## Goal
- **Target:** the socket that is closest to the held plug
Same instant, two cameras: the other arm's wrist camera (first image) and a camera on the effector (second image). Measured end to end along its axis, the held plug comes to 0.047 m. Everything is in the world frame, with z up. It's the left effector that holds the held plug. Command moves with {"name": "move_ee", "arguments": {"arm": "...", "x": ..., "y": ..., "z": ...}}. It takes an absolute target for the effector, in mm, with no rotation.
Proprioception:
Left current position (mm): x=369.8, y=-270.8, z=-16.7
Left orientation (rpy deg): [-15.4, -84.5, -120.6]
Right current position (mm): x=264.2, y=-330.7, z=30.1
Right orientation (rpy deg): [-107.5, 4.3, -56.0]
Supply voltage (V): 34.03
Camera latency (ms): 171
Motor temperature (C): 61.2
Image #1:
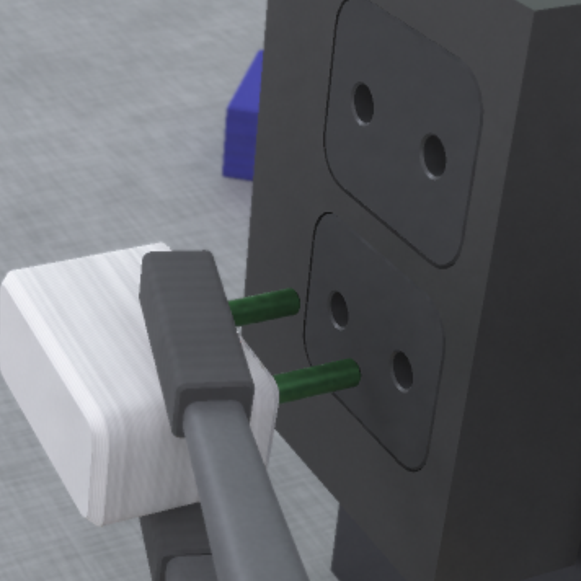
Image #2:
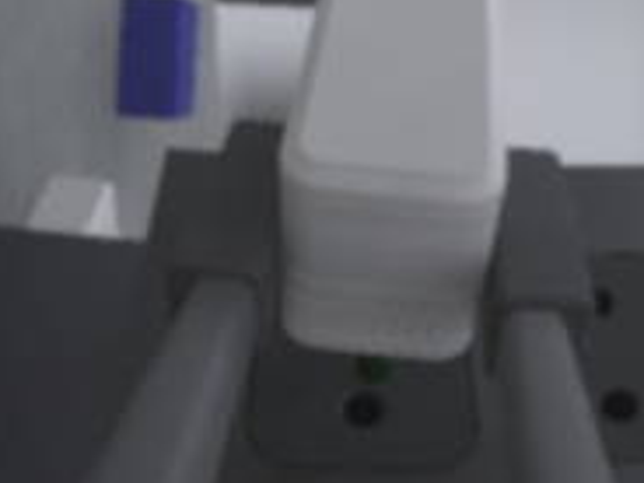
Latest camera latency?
171 ms

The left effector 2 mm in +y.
{"name": "move_ee", "arguments": {"arm": "left", "x": 369.8, "y": -268.8, "z": -16.7}}
